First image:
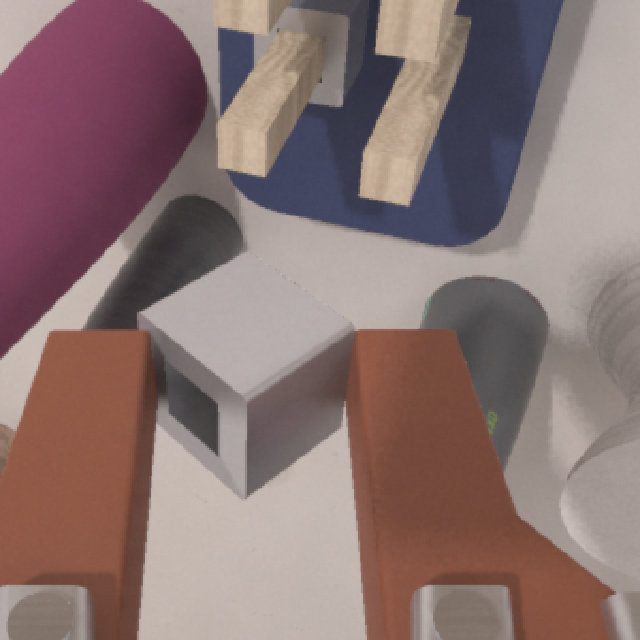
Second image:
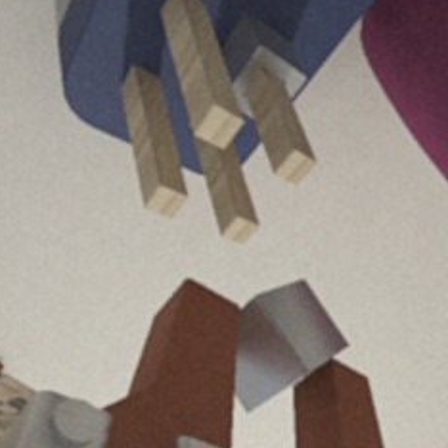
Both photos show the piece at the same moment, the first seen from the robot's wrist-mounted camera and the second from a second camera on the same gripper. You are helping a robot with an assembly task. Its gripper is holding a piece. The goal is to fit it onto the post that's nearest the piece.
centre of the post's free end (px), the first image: [386, 179]
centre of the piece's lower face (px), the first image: [295, 340]
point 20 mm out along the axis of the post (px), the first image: [349, 271]
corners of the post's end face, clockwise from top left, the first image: [363, 151], [416, 161], [409, 206], [358, 196]
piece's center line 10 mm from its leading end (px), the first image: [224, 387]
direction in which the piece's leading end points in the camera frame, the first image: [0.74, -0.51, 0.45]
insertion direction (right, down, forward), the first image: [0.33, -0.73, 0.60]
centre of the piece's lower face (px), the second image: [253, 310]
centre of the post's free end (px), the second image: [219, 127]
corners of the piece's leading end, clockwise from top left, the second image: [199, 345], [255, 293], [305, 276], [251, 323]
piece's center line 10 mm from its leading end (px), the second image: [285, 359]
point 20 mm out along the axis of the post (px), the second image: [242, 202]
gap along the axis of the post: 39.3 mm
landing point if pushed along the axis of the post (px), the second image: [208, 153]
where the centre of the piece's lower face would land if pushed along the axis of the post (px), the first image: [383, 139]
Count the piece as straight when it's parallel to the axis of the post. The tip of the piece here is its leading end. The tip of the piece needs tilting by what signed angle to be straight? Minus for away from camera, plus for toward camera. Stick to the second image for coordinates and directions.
-22.8°
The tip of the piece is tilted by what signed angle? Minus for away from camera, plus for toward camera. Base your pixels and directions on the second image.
+22.8°
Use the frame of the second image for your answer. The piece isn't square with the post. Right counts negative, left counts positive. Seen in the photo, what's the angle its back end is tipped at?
-17.1°
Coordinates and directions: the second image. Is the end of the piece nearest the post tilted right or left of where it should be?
left
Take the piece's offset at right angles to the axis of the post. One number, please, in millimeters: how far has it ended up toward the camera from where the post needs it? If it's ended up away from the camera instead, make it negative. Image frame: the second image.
-4.9 mm
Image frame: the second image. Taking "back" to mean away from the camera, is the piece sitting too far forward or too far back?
too far back
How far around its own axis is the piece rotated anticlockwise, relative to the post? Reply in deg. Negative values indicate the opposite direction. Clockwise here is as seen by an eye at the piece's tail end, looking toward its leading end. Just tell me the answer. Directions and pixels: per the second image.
0.0
